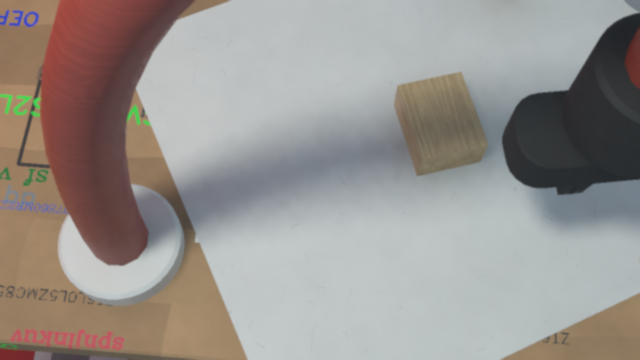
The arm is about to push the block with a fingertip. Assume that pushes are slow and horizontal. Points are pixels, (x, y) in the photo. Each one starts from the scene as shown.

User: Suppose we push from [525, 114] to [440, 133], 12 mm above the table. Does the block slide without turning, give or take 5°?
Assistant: No.

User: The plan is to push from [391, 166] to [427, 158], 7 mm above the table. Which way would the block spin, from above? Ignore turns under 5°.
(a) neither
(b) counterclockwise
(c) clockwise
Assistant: b
